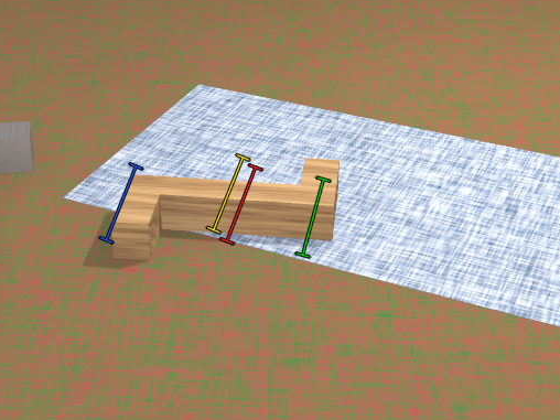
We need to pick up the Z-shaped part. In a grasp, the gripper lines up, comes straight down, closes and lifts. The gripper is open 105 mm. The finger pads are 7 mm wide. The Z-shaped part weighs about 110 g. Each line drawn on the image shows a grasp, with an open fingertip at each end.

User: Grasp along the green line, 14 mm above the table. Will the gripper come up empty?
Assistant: Yes
